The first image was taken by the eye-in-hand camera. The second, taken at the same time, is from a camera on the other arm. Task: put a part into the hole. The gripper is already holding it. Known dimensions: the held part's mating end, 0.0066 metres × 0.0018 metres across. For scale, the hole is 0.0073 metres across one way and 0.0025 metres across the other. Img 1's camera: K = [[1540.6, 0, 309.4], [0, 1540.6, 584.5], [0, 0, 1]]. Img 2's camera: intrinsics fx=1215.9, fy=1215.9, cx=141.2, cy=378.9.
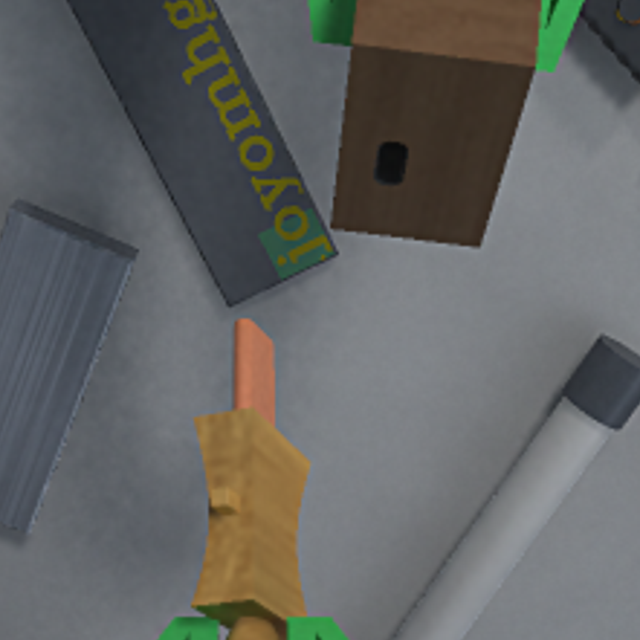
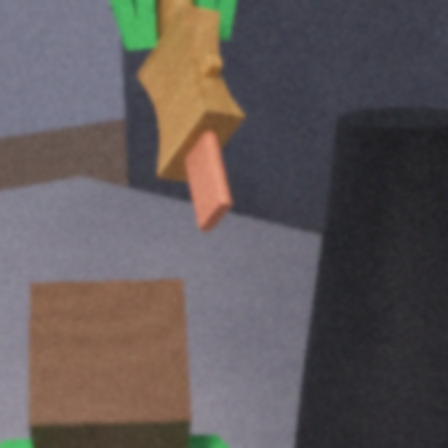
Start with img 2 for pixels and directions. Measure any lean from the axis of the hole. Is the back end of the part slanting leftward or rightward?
It slants leftward.
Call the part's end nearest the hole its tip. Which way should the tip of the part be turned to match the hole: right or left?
Left
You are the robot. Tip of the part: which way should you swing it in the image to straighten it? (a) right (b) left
b
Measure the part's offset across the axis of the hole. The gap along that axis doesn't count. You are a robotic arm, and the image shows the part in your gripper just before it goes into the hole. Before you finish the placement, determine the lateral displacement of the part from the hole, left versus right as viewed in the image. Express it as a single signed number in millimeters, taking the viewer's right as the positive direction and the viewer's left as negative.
+10.7 mm
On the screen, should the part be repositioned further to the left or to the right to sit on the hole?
It should be repositioned further to the left.
